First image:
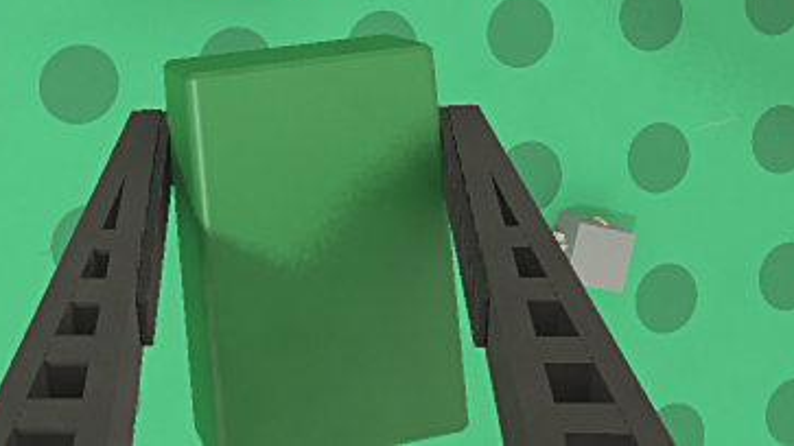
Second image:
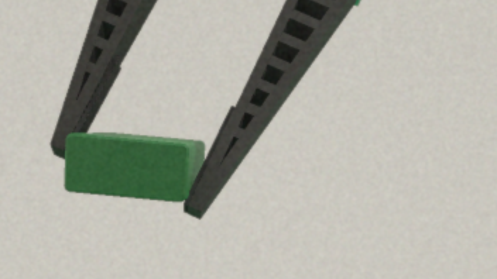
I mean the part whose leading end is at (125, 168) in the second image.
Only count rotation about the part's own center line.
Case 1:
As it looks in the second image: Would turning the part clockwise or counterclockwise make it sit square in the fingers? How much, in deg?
clockwise, 18°
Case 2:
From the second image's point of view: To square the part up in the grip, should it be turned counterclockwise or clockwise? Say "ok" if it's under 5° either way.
clockwise
